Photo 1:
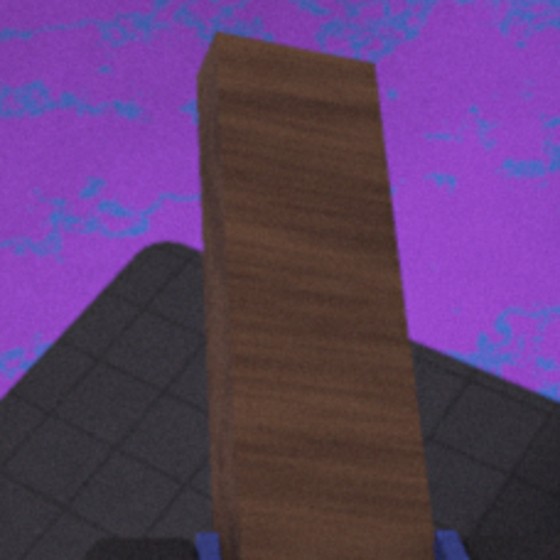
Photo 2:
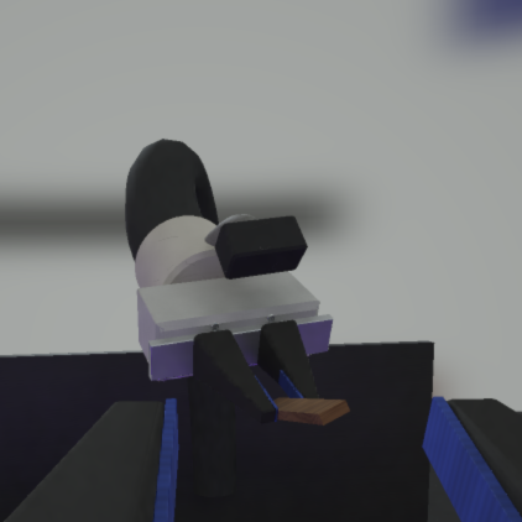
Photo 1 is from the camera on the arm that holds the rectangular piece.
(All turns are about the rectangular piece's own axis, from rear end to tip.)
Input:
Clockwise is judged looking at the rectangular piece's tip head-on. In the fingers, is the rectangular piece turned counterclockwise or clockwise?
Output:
Counterclockwise
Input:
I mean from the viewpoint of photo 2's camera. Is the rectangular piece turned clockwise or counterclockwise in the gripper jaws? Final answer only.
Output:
Counterclockwise
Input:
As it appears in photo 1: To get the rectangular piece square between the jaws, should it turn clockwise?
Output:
No
